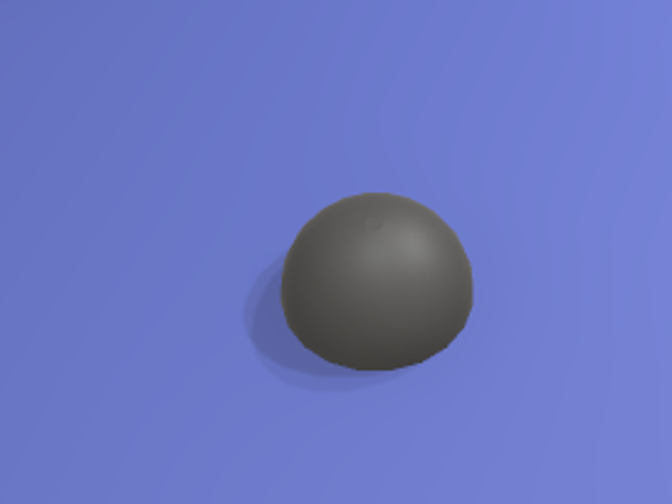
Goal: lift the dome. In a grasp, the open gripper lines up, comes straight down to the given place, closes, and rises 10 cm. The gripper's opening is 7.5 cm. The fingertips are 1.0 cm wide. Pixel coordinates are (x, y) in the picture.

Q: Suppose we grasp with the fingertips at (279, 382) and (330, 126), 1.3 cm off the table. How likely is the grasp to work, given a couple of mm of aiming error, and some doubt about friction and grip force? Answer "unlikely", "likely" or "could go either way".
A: unlikely
